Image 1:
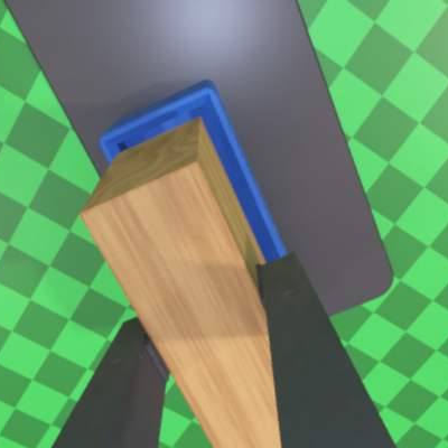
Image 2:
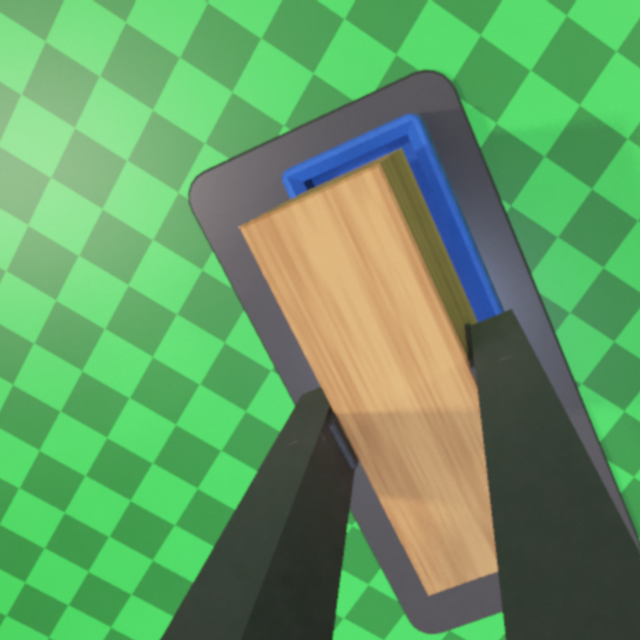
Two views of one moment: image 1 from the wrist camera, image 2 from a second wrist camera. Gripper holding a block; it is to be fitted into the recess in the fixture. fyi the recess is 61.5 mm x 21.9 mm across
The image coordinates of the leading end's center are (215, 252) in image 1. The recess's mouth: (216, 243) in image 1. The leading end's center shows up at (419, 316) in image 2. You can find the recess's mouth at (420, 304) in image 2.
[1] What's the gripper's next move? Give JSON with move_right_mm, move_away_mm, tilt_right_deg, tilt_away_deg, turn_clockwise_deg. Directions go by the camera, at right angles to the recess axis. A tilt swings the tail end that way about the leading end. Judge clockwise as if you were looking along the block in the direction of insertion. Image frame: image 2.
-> {"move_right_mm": -0.2, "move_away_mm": -0.5, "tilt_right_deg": 0, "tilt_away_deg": 0, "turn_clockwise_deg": 0}
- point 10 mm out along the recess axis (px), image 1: (216, 259)
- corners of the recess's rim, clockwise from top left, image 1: (115, 146), (204, 105), (302, 328), (225, 358)
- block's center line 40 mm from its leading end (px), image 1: (218, 343)
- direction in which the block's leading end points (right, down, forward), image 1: [-0.03, -0.40, 0.91]
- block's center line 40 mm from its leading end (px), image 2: (406, 397)
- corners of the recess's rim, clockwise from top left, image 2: (301, 182), (406, 134), (528, 416), (431, 454)
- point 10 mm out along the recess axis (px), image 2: (418, 318)
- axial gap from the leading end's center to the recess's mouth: 7 mm
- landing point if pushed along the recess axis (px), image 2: (420, 307)
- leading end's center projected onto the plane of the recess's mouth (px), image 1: (215, 241)
